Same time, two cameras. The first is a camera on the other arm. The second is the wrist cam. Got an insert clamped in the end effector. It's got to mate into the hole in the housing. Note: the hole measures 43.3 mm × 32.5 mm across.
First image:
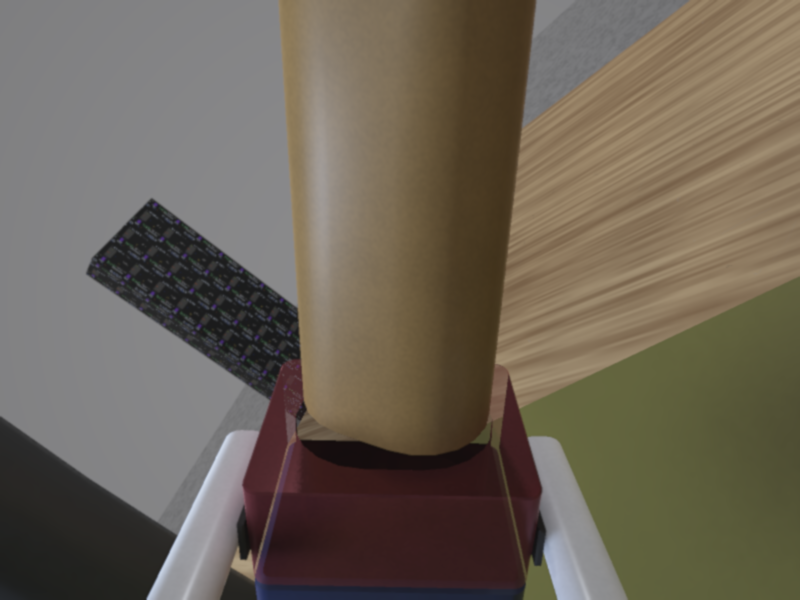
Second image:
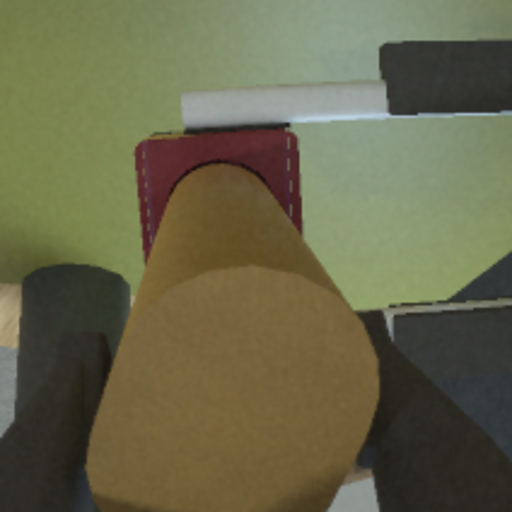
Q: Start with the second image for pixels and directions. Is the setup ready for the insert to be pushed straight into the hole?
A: Not yet. Twist the insert 25° counterclockwise, as seen from its rear end. Move the insert 2.4 mm right. Then push it straight in.
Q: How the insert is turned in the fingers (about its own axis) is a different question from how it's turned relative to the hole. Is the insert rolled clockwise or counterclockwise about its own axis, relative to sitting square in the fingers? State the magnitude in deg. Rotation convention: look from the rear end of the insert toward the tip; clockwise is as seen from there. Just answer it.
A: Clockwise, 25°
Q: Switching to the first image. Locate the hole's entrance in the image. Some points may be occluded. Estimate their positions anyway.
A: (394, 417)
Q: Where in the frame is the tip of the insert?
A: (395, 399)
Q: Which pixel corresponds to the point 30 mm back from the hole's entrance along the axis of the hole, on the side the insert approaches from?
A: (396, 295)
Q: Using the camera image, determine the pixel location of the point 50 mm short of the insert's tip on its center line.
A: (400, 176)
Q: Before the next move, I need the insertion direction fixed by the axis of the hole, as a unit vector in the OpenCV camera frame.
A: [-0.02, 0.89, 0.45]
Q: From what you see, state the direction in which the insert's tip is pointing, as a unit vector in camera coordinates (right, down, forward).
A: [-0.02, 0.89, 0.45]
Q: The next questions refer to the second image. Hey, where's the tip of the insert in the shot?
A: (214, 236)
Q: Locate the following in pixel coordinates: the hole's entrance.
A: (222, 234)
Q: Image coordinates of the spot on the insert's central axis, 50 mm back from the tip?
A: (218, 283)
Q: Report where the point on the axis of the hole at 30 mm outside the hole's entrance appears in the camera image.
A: (226, 258)
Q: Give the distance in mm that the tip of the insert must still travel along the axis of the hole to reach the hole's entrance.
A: 3.0 mm
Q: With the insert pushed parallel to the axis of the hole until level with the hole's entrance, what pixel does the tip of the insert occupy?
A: (214, 234)
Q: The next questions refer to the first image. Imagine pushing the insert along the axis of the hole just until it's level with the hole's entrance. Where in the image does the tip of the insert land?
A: (395, 410)
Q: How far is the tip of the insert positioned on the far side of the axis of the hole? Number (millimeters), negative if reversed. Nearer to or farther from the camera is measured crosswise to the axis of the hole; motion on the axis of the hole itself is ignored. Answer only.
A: 2.4
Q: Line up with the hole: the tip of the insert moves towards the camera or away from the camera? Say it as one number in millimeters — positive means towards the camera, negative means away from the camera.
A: 2.4
